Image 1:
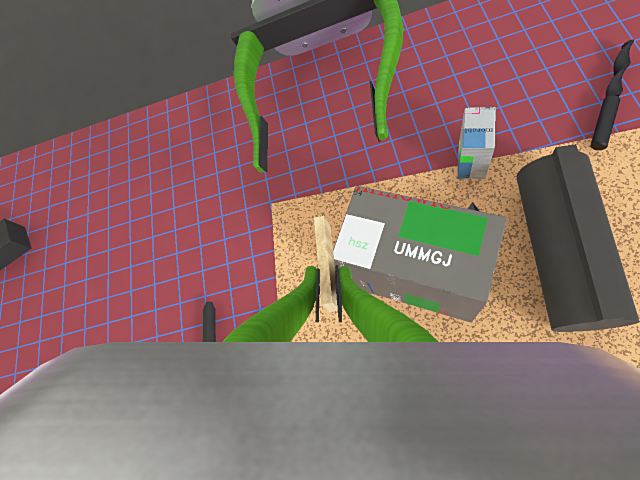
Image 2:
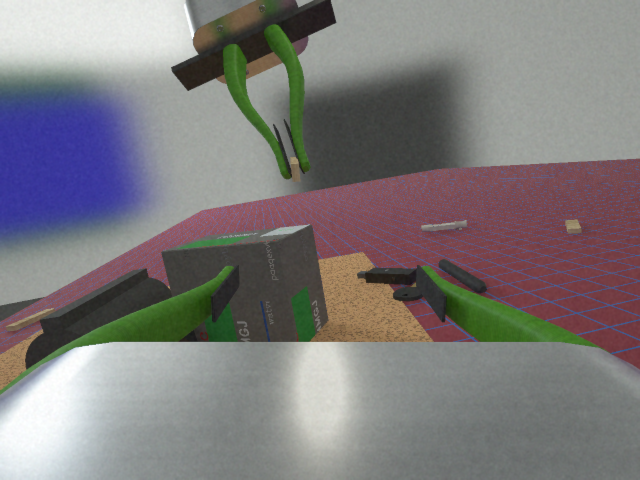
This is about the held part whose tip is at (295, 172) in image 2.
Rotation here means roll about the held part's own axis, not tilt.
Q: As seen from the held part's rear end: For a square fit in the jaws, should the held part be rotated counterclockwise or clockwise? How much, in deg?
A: 18° clockwise
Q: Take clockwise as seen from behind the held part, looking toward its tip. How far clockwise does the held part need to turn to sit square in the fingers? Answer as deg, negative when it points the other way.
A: 18
